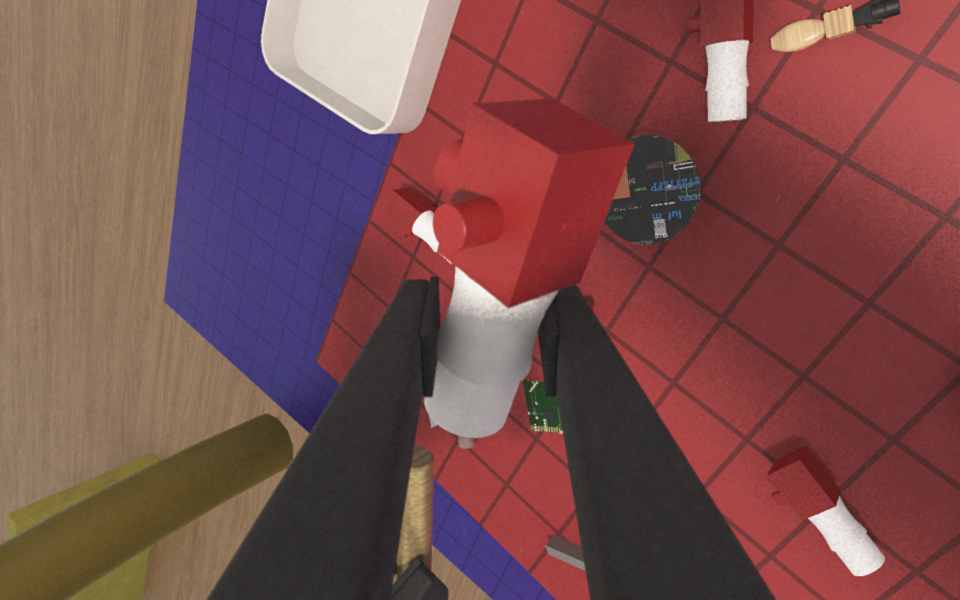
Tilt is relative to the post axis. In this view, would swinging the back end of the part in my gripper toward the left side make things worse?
No
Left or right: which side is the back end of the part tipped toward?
Right
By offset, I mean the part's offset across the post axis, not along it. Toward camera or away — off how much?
1.3 mm toward the camera.
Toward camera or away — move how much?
1.3 mm away from the camera.
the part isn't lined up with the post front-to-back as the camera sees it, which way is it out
forward, toward the camera
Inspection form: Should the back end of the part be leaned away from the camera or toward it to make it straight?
The back end should be leaned 6° away from the camera.
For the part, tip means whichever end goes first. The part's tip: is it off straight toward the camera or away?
Away, by 6°.
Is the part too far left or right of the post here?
right
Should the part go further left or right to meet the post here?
left
